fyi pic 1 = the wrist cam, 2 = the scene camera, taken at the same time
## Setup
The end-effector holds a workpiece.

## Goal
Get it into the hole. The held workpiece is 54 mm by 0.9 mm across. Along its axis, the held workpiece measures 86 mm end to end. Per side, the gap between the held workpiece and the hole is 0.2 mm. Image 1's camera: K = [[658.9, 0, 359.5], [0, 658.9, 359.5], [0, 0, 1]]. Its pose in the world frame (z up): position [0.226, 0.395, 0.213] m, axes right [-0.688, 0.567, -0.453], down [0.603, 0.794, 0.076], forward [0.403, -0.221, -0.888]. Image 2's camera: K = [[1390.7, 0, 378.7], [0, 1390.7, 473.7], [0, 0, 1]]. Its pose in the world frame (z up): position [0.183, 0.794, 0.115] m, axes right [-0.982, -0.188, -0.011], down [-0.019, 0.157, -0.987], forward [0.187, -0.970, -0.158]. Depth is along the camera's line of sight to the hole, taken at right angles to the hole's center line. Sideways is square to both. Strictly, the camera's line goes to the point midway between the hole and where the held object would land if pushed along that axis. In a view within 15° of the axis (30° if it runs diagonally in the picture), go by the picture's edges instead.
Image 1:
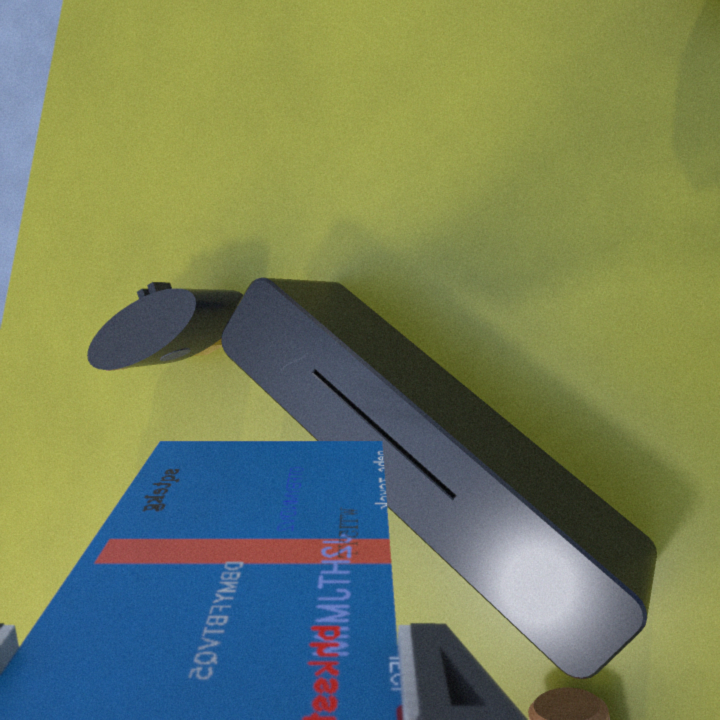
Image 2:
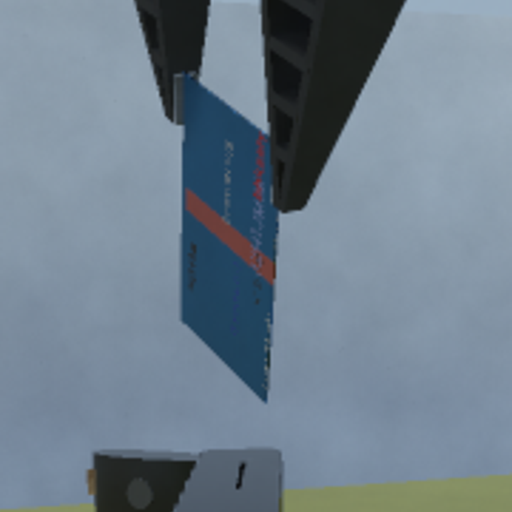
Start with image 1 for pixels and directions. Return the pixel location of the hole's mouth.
(380, 431)

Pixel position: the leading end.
(271, 442)

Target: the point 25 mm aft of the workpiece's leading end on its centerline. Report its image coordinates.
(255, 493)

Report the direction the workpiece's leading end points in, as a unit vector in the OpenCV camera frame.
[0.00, -0.31, 0.95]

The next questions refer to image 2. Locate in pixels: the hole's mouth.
(240, 475)

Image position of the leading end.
(222, 360)

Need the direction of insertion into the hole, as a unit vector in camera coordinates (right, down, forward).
[0.01, 0.99, 0.16]

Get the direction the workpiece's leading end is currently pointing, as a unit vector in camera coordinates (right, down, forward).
[-0.10, 0.78, 0.61]

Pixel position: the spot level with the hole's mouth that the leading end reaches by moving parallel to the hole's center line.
(225, 469)

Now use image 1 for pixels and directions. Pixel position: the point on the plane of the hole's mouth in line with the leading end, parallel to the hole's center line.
(341, 419)

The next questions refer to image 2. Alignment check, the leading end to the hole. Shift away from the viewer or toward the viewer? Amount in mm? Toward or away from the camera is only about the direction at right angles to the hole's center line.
11.9 mm toward

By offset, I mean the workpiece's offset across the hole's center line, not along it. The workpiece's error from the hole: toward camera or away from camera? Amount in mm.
Away from camera, 11.9 mm.

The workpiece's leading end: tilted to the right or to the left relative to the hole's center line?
left

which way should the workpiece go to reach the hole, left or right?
right

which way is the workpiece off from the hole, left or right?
left

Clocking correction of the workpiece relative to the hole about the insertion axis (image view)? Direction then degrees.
CW 33 deg

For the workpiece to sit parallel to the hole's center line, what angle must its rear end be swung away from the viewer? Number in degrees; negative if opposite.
29

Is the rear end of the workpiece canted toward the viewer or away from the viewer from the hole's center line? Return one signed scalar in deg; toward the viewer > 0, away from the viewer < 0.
29
